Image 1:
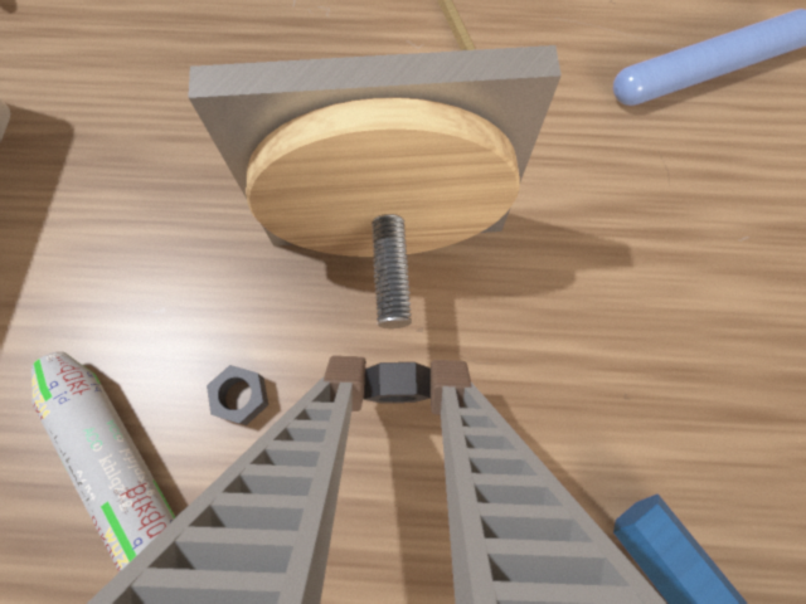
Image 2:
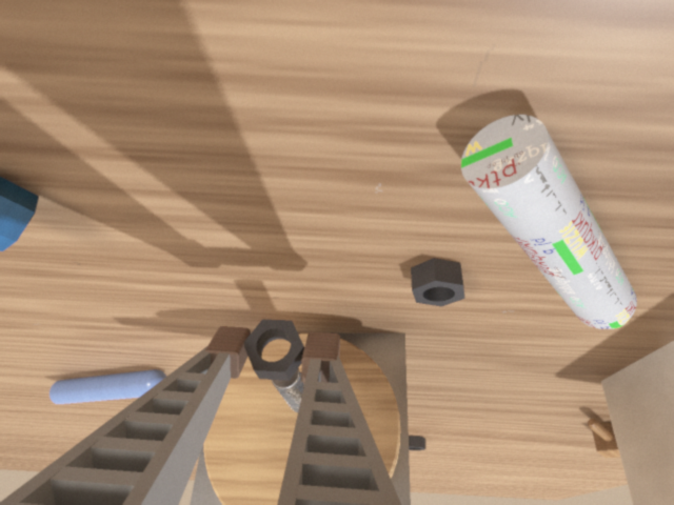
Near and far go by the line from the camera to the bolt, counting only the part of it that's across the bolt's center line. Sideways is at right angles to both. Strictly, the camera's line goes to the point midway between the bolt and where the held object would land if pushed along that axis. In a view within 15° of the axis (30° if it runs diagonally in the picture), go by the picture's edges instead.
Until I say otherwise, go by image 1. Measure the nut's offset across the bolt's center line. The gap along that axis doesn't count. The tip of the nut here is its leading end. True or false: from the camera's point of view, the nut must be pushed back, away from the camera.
False

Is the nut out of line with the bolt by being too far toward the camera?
No

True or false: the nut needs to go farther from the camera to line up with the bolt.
False

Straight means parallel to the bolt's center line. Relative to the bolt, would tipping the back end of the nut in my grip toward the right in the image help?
Yes

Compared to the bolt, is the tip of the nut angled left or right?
Right.

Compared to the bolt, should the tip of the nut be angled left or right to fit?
Left.
